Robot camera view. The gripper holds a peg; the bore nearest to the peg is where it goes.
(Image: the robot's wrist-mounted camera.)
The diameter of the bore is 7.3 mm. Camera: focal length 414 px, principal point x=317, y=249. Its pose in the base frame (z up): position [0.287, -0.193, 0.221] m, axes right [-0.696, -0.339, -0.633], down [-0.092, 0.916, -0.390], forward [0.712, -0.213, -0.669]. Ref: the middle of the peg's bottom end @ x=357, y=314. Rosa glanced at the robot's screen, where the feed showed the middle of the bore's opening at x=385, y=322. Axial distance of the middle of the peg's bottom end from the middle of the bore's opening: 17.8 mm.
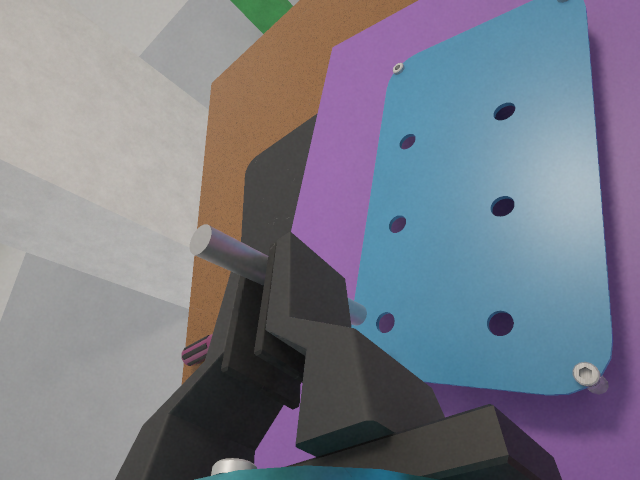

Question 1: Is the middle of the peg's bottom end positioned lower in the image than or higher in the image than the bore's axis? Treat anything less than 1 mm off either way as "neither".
Lower
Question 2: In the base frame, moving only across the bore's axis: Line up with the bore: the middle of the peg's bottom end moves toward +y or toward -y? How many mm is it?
-y, 2.2 mm
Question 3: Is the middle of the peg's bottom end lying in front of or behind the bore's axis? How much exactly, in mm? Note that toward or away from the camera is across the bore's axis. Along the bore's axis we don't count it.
In front, 2.2 mm
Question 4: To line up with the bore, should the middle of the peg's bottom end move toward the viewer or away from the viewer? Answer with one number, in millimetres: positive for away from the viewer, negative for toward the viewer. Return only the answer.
+2.2
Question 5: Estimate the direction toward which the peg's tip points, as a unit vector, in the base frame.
[0.06, -0.02, -1.00]
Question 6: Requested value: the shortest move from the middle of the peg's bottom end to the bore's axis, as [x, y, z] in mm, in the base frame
[1.8, -2.2, 0.0]
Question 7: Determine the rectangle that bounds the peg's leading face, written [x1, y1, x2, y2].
[348, 304, 366, 325]
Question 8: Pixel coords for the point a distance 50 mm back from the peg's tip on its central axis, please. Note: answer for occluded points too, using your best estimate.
x=236, y=256
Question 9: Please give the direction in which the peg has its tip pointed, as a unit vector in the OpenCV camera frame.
[0.60, 0.37, 0.71]
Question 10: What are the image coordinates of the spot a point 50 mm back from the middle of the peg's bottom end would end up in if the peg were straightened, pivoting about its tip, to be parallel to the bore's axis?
x=230, y=251
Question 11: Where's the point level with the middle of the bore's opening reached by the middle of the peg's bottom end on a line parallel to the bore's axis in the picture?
x=387, y=329
